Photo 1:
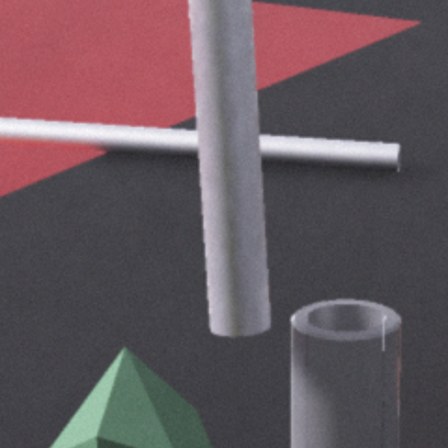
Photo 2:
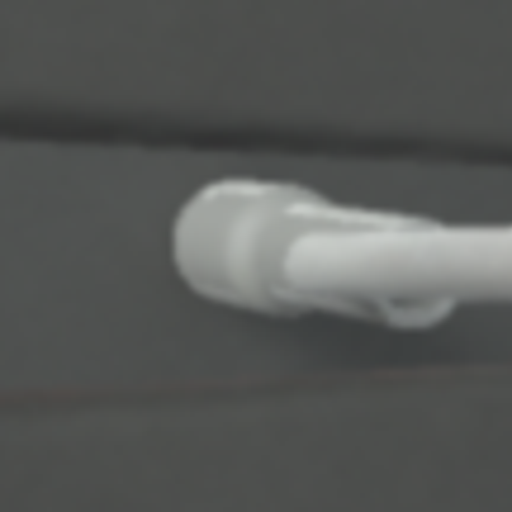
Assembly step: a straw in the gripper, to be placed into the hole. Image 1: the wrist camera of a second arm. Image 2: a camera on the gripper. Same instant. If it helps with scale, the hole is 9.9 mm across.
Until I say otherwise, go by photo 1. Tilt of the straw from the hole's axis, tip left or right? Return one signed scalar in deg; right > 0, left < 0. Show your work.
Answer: Tip at (240,327)
30 mm back along its center line: (225,85)
If it were straight, that would be at (238,89)
The difference has a component of 13.7 px left
At about 8.65 px/mm, that's 13.7 / 8.65 = 1.6 mm
Its tail end leans asin(1.6 / 30) = 3° that way, so its tip points right
Answer: 3
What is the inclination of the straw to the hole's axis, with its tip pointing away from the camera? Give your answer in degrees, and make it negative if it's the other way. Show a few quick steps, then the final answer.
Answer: If it were straight, the straw would be seen about 69° from end-on
It's seen about 73° from end-on
Its tail end leans 73 - 69 = 4° away from the camera, so its tip points towards the camera
Answer: -4
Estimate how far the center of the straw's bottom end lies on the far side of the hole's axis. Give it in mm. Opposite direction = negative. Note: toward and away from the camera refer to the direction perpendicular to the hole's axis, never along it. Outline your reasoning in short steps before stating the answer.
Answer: Photo 1: tip at (240,327), hole at (346,317)
Photo 2: tip at (315,265), hole at (418,274)
Let g be the gap along the axis, d the offset away from photo 1's camera, and s the offset to the right in photo 1
s ≈ -12.9 mm
In photo 1 it looks -1.3 mm out along the axis: 0.93 g + 0.36 d + 0.01 s = -1.3
In photo 2 it looks 1.1 mm across the axis (down is positive): -0.97 d + 0.25 s = 1.1
Solving: g = 0.5 mm, d = -4.5 mm
Answer: -4.5
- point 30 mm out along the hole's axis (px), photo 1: (348,85)
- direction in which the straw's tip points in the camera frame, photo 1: [0.01, 0.97, 0.24]
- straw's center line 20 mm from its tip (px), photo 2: (397,265)
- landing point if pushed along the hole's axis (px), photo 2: (313,265)
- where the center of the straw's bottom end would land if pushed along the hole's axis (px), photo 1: (240,331)
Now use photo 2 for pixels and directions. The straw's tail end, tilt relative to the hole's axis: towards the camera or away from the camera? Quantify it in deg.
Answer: towards, 2°
